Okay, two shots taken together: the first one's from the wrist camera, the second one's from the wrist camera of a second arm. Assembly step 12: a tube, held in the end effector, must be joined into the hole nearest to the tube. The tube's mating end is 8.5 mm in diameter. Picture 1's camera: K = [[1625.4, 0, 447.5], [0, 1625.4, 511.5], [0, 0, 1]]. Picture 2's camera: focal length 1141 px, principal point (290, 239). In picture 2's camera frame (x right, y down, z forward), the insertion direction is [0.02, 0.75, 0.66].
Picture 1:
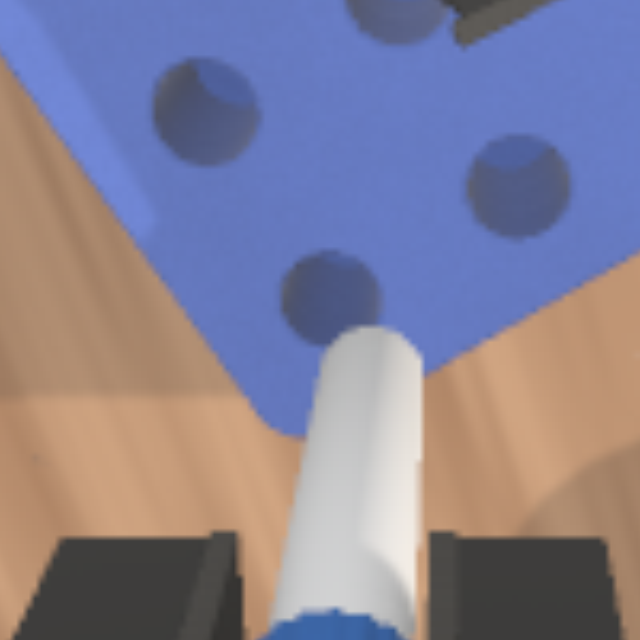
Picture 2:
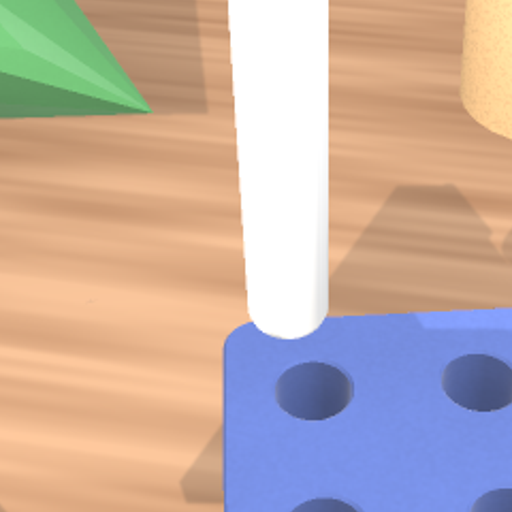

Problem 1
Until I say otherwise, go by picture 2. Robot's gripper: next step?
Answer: Shift the tube 2.6 mm right and 3.7 mm away from the camera. Then guide it straight in.
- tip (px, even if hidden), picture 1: (372, 371)
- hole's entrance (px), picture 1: (330, 302)
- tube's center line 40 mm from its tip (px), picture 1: (344, 610)
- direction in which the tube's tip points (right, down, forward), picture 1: [0.00, -0.43, 0.90]
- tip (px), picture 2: (288, 312)
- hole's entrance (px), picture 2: (313, 388)
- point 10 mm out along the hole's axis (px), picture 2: (312, 329)
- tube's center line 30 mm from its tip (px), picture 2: (280, 75)
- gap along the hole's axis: 16.5 mm
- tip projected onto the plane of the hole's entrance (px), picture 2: (291, 412)
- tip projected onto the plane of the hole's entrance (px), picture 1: (379, 307)
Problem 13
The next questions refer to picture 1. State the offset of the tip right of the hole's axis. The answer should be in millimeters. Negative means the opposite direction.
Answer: 4.5
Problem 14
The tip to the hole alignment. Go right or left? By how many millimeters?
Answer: left, 4.5 mm
